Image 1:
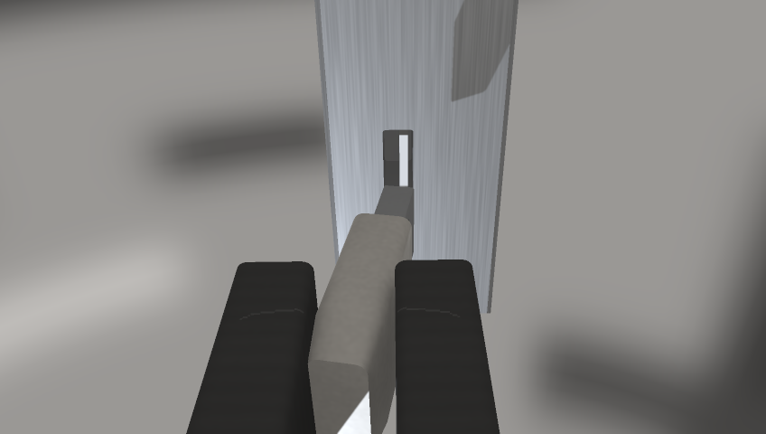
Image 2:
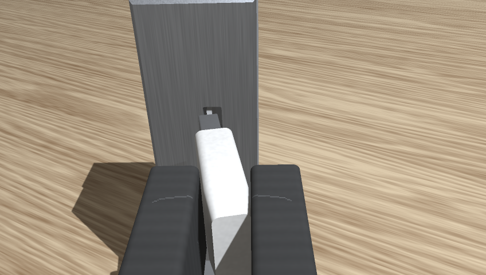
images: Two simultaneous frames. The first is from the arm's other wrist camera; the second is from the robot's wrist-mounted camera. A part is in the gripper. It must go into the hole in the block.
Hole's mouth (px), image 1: [398, 164]
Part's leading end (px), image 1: [399, 219]
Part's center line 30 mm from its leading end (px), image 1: [355, 364]
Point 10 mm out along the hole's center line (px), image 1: [398, 197]
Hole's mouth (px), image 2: [213, 127]
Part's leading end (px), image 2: [209, 136]
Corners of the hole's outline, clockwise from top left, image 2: [202, 107], [221, 106], [223, 146], [205, 147]
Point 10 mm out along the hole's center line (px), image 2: [210, 148]
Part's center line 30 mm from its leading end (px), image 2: [227, 221]
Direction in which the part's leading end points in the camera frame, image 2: [-0.17, -0.52, 0.84]
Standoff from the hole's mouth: 10.1 mm
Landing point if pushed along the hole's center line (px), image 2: [212, 115]
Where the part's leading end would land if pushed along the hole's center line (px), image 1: [398, 184]
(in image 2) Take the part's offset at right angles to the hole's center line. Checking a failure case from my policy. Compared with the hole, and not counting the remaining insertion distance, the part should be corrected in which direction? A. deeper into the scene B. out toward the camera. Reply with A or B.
A
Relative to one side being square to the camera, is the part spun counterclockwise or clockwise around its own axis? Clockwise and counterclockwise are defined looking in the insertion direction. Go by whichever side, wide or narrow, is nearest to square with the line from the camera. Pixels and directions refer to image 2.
Clockwise
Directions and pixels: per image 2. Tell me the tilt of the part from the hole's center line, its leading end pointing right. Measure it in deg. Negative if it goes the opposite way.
-10
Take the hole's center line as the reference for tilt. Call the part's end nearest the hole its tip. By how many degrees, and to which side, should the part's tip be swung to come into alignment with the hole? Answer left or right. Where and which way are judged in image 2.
10 degrees, right
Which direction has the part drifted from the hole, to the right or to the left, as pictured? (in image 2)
It has drifted to the left.
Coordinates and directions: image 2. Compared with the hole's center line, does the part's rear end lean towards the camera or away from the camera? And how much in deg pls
Towards, 2 deg
